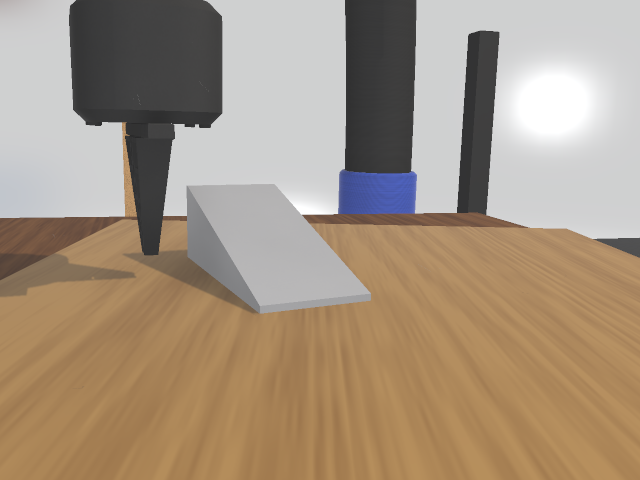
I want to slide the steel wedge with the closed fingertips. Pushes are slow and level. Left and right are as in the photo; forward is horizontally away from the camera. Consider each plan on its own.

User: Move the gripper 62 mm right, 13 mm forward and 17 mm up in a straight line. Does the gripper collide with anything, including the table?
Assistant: Yes.

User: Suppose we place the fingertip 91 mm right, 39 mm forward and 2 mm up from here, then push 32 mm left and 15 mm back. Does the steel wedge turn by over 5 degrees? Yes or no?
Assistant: No

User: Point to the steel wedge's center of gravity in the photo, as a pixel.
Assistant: [256, 243]
